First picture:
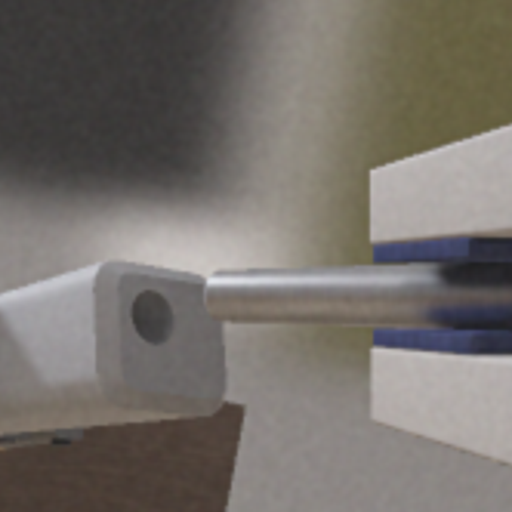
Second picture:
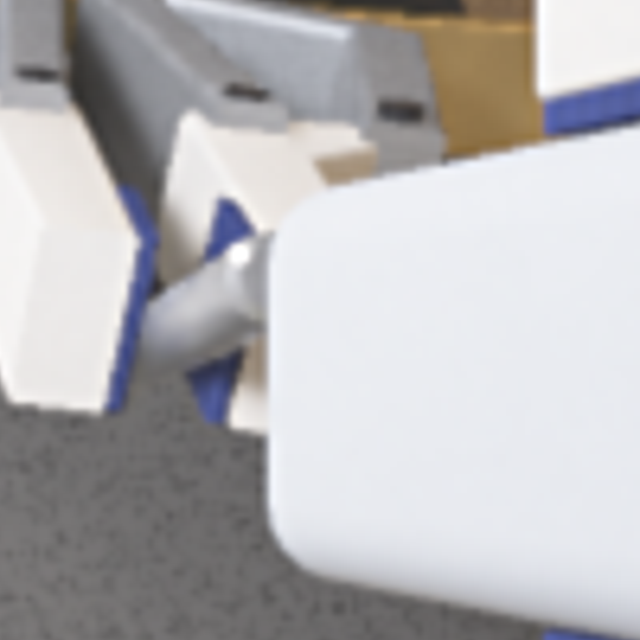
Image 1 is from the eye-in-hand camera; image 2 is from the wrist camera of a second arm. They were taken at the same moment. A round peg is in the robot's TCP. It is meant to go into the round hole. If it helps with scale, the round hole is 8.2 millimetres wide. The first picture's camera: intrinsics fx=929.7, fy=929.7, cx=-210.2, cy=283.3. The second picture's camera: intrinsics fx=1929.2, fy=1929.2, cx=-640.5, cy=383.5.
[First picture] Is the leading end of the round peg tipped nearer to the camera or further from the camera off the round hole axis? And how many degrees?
Nearer, 3 deg

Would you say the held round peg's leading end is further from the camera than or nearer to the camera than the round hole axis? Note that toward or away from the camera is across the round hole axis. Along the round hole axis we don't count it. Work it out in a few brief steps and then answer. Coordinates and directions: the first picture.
The first picture: leading end at (216, 296), round hole at (153, 317)
The second picture: leading end at (278, 276), round hole at (387, 326)
Let g be the gap along the axis, d the offset away from the first picture's camera, and s the offset downward in the first picture
s ≈ -0.9 mm
In the first picture it looks 8.2 mm out along the axis: 0.71 g + 0.7 d = 8.2
In the second picture it looks -4.1 mm across the axis (down is positive): 0.94 d + 0.33 s = -4.1
Solving: g = 15.5 mm, d = -4.0 mm
So: Nearer

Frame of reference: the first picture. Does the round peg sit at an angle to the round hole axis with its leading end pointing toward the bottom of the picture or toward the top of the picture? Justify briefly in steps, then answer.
Leading end at (216, 296)
30 mm back along its center line: (474, 296)
If it were straight, that would be at (453, 241)
The difference has a component of 58.5 px toward the bottom of the picture
At about 9.91 px/mm, that's 58.5 / 9.91 = 5.9 mm
Its tail end leans asin(5.9 / 30) = 11° that way, so its leading end points toward the top of the picture
So: Up
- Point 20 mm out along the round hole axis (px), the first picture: (268, 291)
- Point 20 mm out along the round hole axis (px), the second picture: (245, 334)
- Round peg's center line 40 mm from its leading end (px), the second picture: (152, 346)
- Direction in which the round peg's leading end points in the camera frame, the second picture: [-0.17, -0.11, -0.98]
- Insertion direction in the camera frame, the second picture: [0.00, 0.00, -1.00]
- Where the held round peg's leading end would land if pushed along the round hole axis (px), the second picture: (392, 262)
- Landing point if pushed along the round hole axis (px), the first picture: (131, 316)
